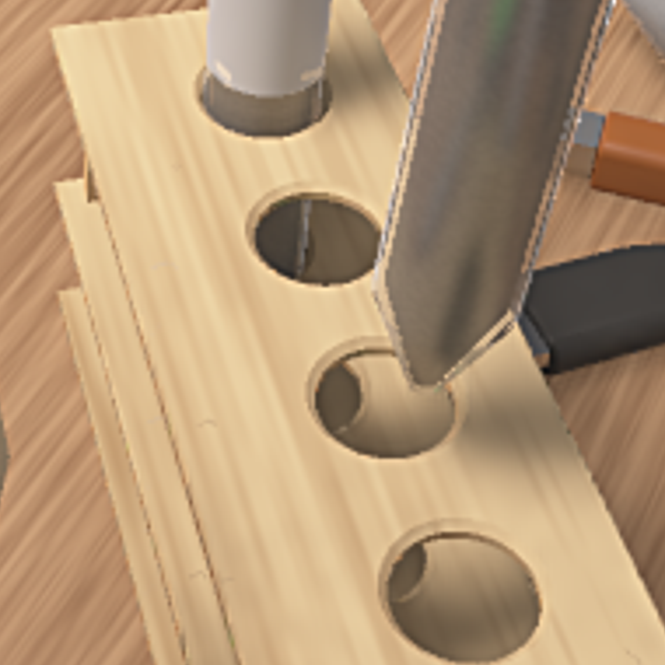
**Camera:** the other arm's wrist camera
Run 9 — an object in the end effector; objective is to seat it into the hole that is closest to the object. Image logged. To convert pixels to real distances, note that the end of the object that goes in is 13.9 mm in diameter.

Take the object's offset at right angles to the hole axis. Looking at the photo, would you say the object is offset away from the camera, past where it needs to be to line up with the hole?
No
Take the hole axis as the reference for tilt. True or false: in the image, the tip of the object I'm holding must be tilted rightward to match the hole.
True
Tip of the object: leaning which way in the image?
Left
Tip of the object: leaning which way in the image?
Left
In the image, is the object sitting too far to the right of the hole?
Yes
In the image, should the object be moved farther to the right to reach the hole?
No
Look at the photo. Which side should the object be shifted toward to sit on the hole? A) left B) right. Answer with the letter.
A
